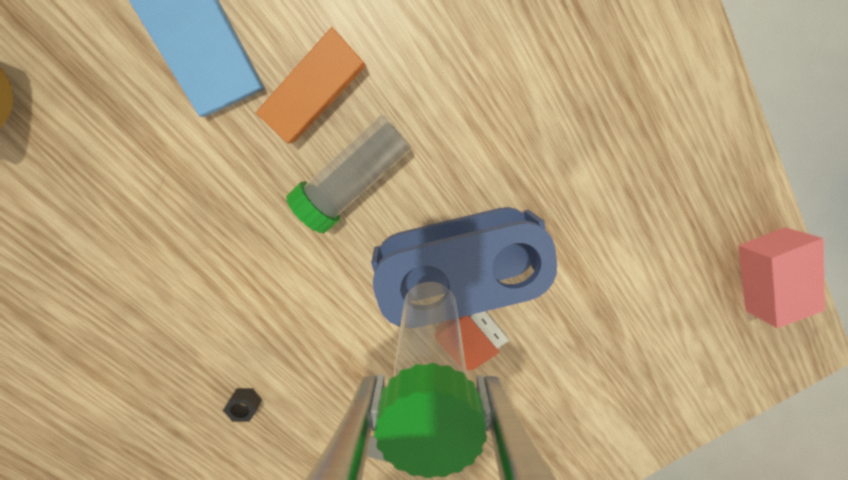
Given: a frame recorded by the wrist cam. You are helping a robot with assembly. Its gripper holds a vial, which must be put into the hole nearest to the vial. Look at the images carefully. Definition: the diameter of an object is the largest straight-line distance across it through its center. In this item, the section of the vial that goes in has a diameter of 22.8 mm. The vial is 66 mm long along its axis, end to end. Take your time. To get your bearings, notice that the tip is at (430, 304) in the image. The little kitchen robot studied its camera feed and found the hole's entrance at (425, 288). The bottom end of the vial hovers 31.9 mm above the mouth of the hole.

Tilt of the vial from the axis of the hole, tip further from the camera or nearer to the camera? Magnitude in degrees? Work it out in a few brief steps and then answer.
If it were straight, the vial would be seen about 31° from end-on
It's seen about 30° from end-on
Its tail end leans 31 - 30 = 1° nearer to the camera, so its tip points further from the camera
So: further, 1°
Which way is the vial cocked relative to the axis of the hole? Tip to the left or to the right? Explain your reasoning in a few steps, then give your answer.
Tip at (430, 304)
50 mm back along its center line: (430, 389)
If it were straight, that would be at (443, 391)
The difference has a component of 13.1 px to the left
At about 3.37 px/mm, that's 13.1 / 3.37 = 3.9 mm
Its tail end leans asin(3.9 / 50) = 4° that way, so its tip points to the right
So: right
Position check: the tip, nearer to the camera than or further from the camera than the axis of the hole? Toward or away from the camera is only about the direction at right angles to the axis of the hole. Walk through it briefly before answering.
Tip at (430, 304), hole at (425, 288)
Gap along the axis ≈ 31.9 mm
Pushed straight in, it lands at (424, 273)
Its miss has a component of 15.0 px nearer to the camera
Scale that way ≈ 1.71 px/mm
Offset = 15.0 / 1.71 = 8.8 mm
So: nearer
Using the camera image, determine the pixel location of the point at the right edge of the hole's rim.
(449, 284)
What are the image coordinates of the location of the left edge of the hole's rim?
(400, 292)
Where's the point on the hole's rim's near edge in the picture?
(421, 265)
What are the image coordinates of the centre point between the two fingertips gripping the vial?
(430, 383)
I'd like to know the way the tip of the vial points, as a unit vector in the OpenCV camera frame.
[0.01, -0.30, 0.95]
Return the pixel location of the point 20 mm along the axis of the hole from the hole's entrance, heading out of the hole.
(428, 308)
